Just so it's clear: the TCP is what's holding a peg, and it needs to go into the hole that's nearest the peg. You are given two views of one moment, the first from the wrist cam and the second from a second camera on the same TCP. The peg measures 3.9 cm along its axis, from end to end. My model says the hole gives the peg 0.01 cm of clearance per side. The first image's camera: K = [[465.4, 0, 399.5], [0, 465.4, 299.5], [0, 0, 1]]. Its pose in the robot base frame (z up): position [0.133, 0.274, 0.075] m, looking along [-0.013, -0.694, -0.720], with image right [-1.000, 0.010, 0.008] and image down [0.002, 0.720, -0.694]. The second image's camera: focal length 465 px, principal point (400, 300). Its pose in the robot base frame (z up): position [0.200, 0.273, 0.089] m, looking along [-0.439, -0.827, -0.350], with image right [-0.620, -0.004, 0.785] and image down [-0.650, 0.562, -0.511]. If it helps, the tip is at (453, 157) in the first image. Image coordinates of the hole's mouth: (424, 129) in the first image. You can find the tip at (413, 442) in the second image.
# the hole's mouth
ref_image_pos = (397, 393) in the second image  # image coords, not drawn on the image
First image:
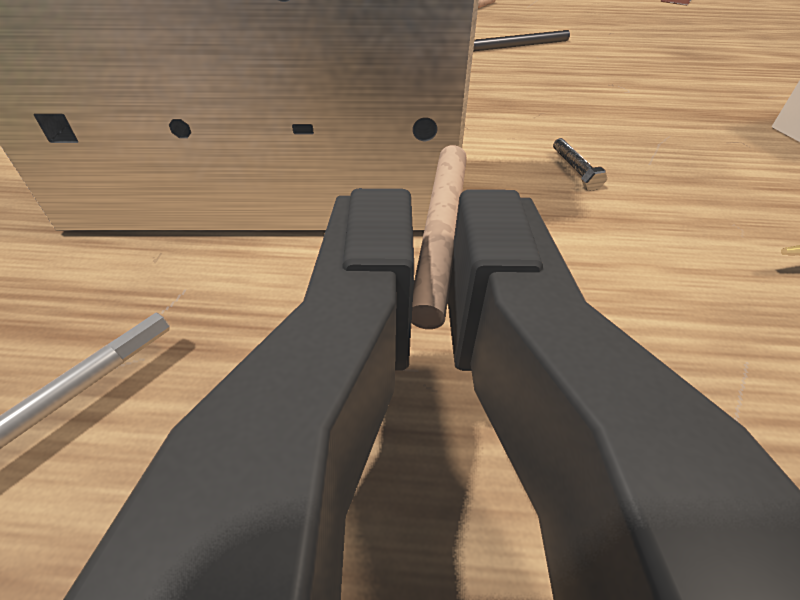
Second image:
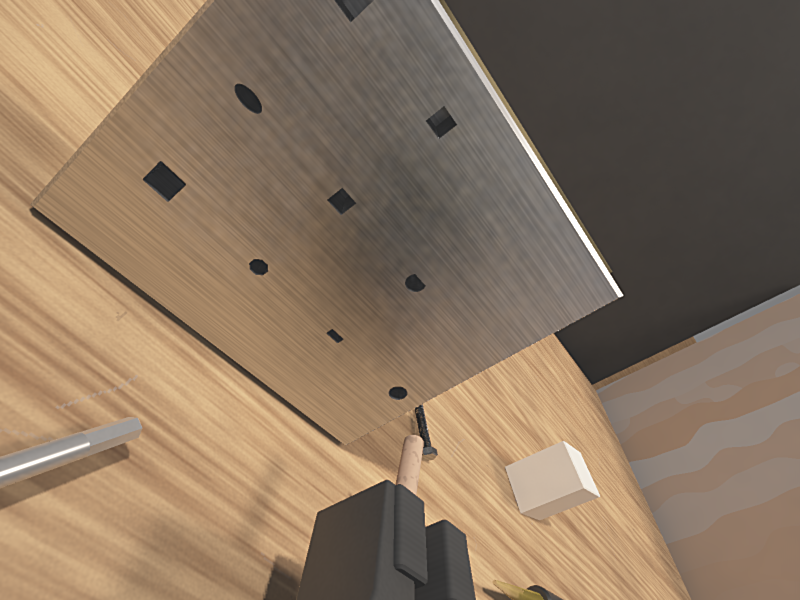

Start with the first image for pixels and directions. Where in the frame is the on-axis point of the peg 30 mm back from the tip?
(434, 269)
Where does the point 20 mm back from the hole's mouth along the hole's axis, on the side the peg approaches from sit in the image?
(430, 180)
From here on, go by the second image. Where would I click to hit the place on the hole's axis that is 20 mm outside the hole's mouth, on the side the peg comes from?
(397, 452)
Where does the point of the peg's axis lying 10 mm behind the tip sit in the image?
(408, 472)
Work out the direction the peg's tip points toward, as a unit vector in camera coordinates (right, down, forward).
[0.15, -0.46, 0.87]
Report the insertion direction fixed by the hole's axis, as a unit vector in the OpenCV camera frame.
[0.00, -0.56, 0.83]
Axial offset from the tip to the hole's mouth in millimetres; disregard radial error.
15 mm
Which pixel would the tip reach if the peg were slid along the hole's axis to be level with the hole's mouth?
(412, 399)
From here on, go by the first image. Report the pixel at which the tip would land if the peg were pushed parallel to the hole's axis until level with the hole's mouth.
(446, 121)
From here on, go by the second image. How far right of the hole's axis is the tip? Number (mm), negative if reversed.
4
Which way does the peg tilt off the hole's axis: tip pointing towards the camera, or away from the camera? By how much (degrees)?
away, 6.4 degrees
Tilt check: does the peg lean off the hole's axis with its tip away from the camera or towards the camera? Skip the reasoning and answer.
away
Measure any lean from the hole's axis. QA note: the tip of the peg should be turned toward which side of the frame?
Left
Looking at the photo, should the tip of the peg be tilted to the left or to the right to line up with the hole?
To the left.
